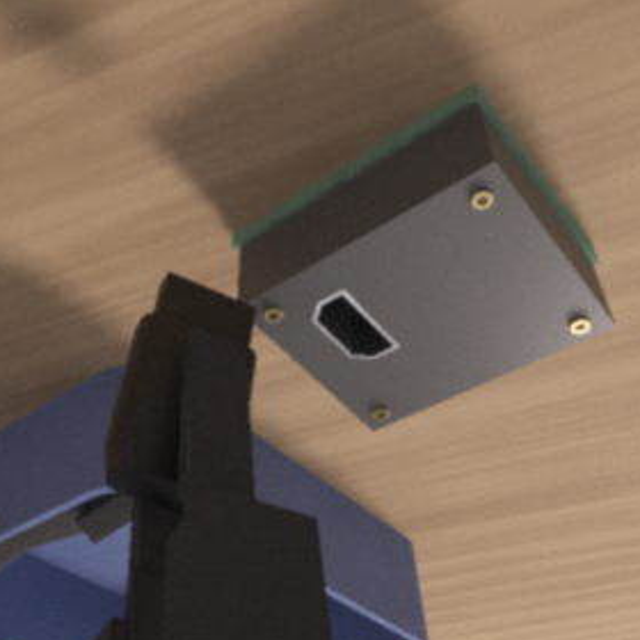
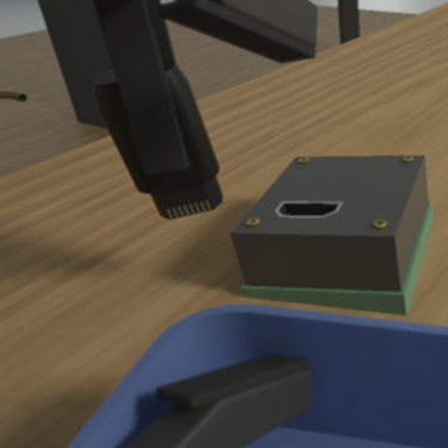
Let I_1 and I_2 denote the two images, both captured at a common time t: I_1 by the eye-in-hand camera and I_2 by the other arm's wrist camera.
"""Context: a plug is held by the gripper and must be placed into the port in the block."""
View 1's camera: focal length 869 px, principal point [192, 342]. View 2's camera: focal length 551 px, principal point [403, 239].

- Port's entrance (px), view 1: [351, 329]
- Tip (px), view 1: [205, 299]
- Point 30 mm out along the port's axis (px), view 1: [360, 441]
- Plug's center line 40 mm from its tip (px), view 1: [168, 476]
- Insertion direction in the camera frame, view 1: [0.07, -0.72, 0.69]
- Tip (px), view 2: [192, 208]
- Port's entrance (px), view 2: [307, 209]
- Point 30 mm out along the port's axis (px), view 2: [288, 120]
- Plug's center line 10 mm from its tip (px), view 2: [180, 180]
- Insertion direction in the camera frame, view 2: [0.09, 0.85, 0.52]
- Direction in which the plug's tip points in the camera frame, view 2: [0.10, 0.77, 0.63]
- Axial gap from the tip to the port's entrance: 0.78 cm
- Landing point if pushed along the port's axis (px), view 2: [199, 230]
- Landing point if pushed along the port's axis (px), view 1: [207, 273]

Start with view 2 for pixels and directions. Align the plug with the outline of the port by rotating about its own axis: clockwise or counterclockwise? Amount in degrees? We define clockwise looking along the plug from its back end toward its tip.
Clockwise, 24°

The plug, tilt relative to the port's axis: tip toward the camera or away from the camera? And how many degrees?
Away, 7°

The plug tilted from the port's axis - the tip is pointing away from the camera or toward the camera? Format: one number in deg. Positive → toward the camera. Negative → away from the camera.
-7

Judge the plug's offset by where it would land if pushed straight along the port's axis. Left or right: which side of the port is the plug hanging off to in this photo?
left

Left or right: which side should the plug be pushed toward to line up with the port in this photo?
right
